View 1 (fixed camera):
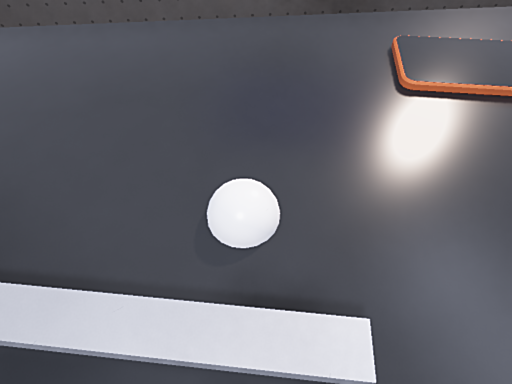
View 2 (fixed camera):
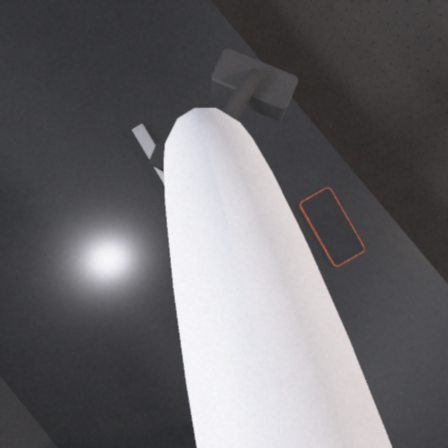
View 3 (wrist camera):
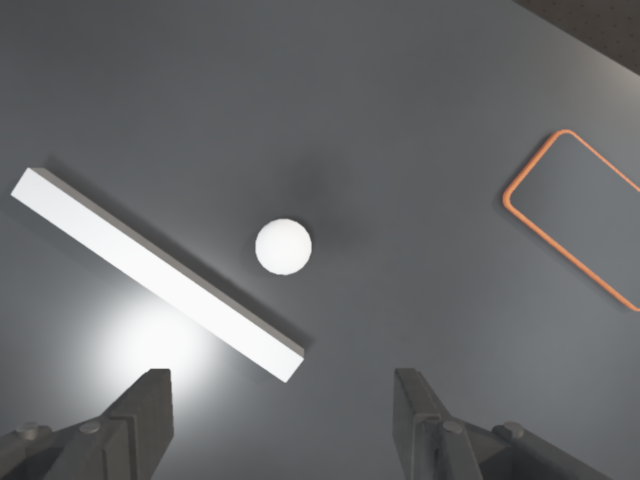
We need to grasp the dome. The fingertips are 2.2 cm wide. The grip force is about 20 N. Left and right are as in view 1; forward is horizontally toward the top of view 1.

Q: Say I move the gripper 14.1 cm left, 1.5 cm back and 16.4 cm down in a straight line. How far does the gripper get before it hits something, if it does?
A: All the way
